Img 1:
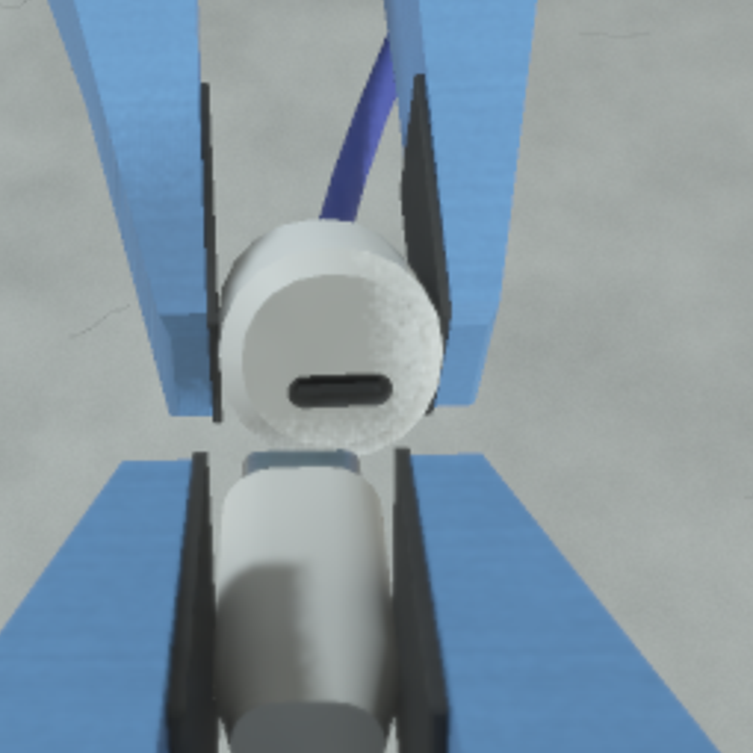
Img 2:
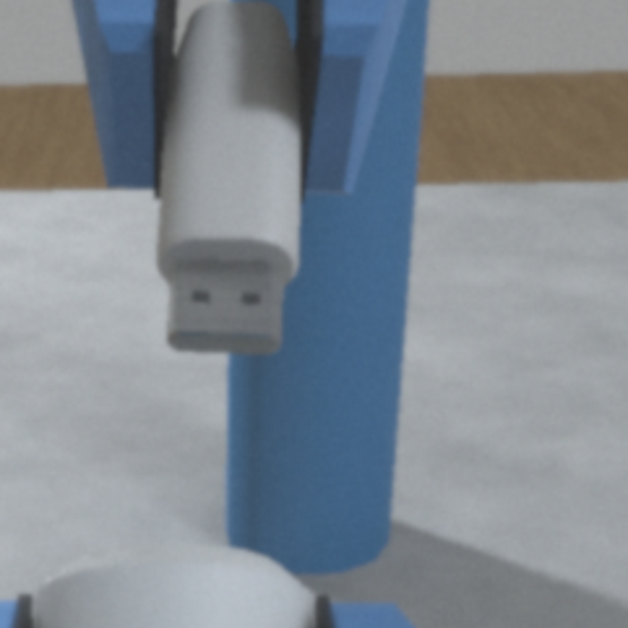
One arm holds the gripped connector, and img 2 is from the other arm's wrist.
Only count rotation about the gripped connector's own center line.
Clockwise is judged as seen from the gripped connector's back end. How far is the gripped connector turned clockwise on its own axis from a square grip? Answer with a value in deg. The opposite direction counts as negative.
0
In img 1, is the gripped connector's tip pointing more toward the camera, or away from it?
away
